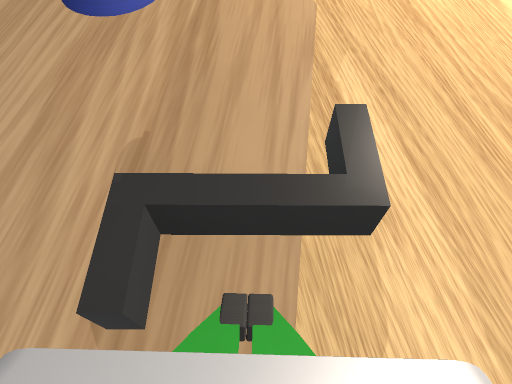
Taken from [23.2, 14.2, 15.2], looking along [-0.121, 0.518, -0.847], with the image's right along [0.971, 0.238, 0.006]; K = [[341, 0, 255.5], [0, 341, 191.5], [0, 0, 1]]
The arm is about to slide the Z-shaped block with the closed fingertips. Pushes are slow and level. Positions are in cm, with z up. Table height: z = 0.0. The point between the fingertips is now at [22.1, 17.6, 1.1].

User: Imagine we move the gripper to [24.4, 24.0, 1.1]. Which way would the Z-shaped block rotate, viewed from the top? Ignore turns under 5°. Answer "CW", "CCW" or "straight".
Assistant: CCW

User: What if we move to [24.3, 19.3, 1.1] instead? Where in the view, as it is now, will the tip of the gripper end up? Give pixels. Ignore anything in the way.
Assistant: [308, 273]

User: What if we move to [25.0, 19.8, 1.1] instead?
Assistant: [325, 266]

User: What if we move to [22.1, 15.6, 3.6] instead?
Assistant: [230, 342]
